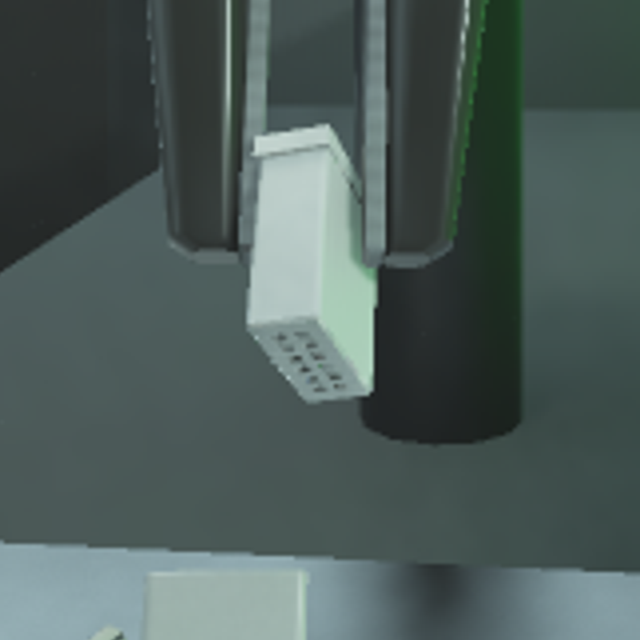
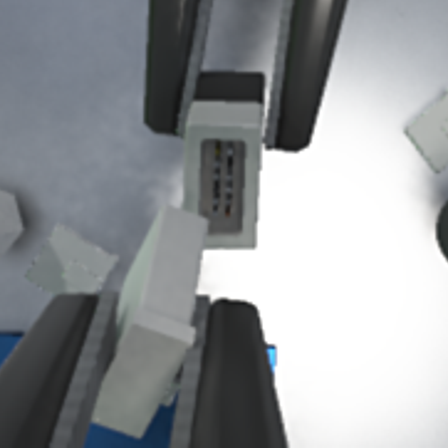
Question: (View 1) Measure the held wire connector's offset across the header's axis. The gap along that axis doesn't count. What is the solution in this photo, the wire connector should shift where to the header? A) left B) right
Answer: A
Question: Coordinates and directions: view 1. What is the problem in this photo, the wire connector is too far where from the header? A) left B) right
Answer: B
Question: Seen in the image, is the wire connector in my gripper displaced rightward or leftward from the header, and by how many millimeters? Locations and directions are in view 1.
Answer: Rightward, 6.1 mm
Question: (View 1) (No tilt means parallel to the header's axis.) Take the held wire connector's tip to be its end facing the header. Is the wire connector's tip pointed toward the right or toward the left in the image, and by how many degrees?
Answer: Toward the left, 2°
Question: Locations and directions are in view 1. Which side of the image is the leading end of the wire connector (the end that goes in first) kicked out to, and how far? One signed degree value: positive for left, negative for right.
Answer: 2°
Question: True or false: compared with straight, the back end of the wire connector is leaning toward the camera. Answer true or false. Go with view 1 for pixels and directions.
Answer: false
